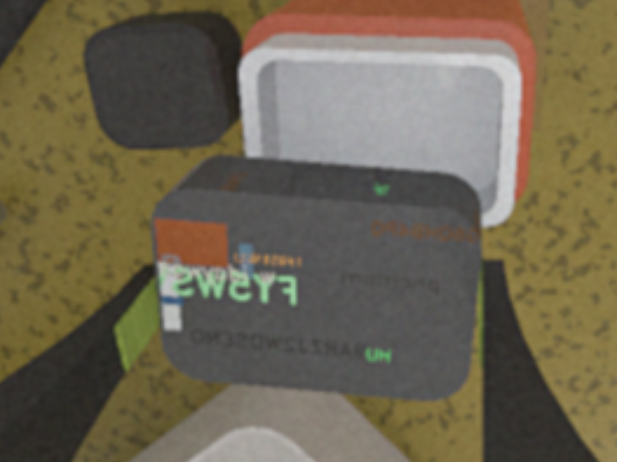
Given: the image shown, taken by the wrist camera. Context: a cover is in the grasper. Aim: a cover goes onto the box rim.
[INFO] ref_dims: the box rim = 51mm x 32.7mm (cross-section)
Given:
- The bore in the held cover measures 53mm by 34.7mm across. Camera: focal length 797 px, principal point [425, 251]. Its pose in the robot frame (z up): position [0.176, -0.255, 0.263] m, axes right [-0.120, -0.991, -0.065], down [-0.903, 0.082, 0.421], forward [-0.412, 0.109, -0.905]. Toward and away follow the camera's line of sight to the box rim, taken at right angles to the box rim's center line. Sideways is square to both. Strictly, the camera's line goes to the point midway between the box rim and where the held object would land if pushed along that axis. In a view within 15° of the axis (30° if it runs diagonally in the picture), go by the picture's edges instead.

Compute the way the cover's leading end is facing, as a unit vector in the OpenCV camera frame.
[0.06, -0.42, 0.90]
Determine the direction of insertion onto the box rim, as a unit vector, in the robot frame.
[0.00, 0.00, -1.00]
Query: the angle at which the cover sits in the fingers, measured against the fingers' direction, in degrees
0.9 degrees
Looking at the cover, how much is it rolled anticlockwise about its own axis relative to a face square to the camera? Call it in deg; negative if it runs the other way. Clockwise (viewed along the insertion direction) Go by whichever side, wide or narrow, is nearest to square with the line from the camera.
18.7
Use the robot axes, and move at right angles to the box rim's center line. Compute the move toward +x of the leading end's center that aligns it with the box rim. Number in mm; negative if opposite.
22.3
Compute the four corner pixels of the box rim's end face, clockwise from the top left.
[237, 47], [523, 55], [511, 227], [251, 216]
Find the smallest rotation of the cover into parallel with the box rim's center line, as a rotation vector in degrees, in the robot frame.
[0, 0, 0]
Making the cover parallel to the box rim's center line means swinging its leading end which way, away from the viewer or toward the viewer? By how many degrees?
0.0 degrees
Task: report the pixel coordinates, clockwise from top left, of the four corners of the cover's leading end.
[184, 150], [485, 174], [468, 351], [196, 327]
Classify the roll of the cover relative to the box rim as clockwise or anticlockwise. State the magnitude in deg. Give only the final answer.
Clockwise, 2.6 degrees
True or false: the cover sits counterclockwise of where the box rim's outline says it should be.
False.
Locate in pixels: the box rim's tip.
[379, 140]
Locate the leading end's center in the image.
[332, 255]
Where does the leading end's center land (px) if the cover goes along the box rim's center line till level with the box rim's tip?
[333, 254]
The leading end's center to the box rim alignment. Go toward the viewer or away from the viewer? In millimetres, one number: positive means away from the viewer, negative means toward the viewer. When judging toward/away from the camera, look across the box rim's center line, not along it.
-25.6
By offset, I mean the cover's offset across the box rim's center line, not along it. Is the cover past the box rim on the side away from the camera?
Yes
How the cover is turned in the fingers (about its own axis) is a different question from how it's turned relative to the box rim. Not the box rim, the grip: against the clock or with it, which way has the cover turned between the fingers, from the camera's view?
with
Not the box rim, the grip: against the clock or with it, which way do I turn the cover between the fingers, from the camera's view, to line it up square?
against
